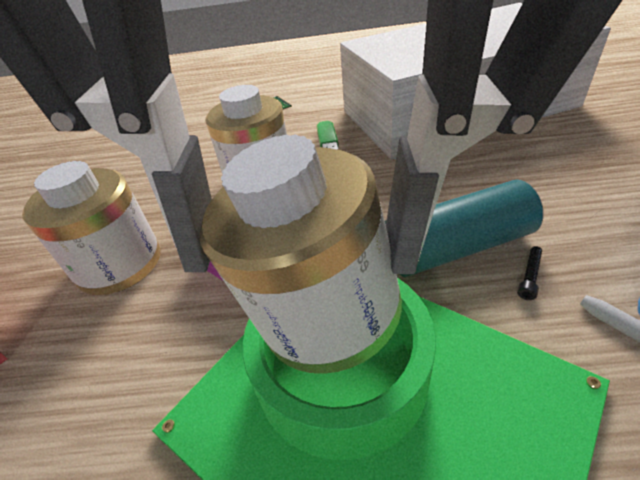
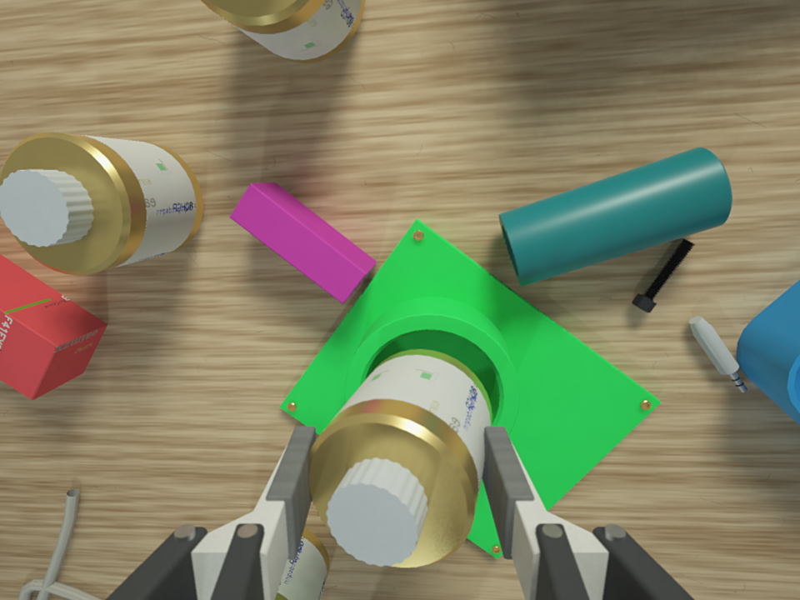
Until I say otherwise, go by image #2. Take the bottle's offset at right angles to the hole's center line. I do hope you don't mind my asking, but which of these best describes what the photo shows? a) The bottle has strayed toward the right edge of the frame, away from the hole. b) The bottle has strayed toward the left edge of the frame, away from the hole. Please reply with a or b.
b
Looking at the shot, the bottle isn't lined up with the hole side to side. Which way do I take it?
Right
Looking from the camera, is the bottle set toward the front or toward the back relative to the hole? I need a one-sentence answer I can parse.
It is set toward the front.
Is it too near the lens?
Yes
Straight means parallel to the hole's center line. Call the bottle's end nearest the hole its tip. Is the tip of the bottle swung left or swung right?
It's swung right.
